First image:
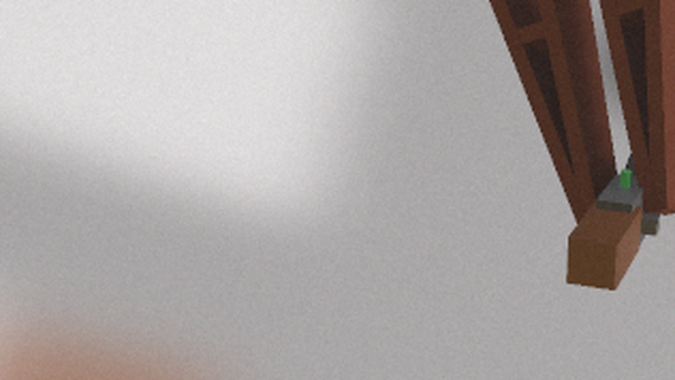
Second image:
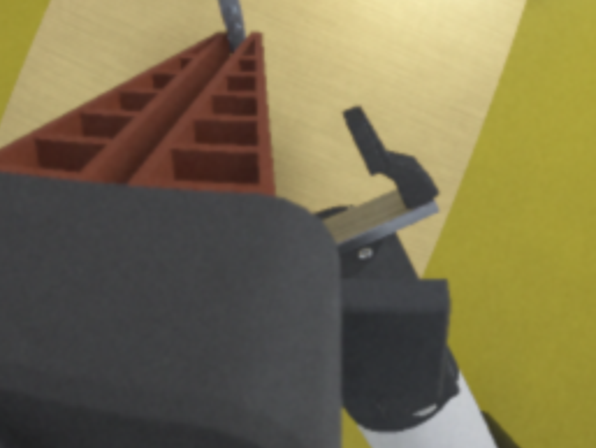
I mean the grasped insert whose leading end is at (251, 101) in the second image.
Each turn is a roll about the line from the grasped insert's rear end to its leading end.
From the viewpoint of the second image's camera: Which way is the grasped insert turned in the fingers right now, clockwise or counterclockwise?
counterclockwise
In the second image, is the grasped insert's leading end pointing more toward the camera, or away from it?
away
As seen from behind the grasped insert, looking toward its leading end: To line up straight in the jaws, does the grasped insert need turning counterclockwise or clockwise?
clockwise
